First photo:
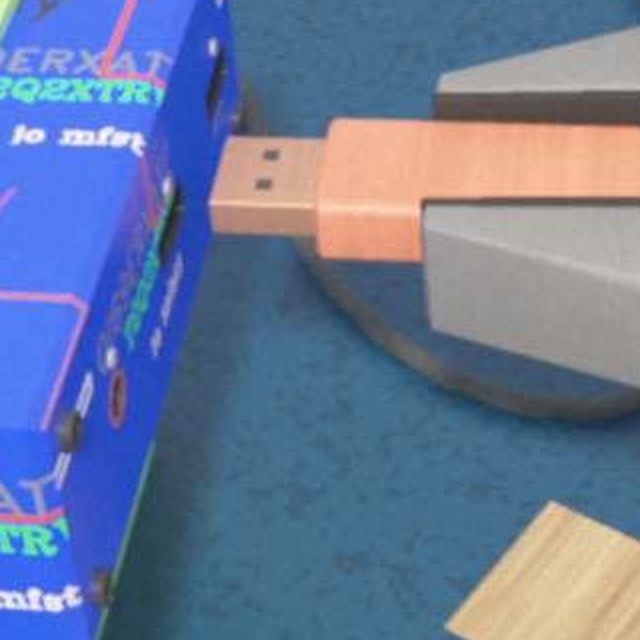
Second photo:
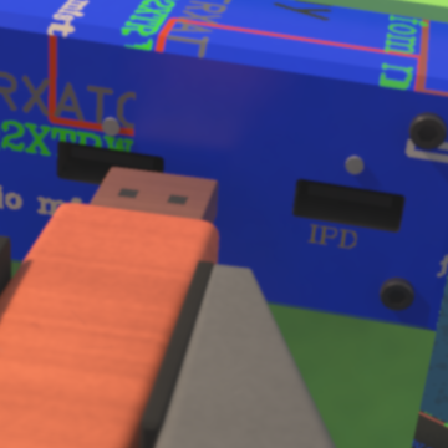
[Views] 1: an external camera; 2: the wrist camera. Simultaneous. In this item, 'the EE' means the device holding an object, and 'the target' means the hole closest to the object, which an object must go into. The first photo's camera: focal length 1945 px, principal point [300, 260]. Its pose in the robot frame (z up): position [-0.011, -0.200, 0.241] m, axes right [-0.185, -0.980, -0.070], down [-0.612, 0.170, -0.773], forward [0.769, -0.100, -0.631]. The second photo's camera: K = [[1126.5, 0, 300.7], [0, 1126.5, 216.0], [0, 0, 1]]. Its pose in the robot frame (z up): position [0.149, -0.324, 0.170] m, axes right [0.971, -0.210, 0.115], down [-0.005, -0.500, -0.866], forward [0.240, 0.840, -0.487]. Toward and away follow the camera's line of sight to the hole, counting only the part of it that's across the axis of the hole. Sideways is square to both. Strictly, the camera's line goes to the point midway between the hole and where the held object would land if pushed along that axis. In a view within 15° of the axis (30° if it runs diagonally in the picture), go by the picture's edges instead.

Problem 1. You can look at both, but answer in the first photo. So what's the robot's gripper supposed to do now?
Shift the object 0.0048 m toward the bottom of the picture and 0.0054 m toward the viewer. Then guide it straight in.
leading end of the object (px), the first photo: [219, 183]
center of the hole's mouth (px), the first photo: [171, 225]
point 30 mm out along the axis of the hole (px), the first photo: [443, 235]
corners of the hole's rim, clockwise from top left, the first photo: [180, 173], [184, 208], [162, 279], [157, 243]
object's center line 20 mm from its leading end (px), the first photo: [396, 189]
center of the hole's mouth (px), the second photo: [110, 167]
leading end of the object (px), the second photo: [164, 190]
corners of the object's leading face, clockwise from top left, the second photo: [111, 165], [218, 179], [216, 215], [111, 201]
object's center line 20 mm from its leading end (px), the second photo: [117, 286]
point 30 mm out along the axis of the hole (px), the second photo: [22, 311]
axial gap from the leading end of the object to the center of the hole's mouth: 0.0041 m
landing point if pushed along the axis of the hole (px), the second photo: [172, 174]
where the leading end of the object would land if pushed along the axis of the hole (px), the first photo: [183, 182]
